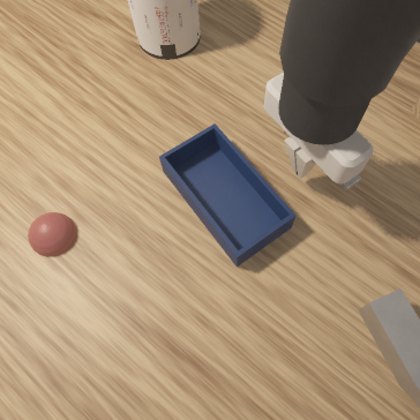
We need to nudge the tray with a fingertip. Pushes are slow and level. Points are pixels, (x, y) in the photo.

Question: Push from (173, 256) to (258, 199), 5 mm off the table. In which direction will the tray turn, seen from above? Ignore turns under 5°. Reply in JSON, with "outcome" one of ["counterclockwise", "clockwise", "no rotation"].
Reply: {"outcome": "counterclockwise"}

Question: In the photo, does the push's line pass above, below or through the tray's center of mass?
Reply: Below it

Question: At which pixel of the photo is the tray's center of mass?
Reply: (225, 194)

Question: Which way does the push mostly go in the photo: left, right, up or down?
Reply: right
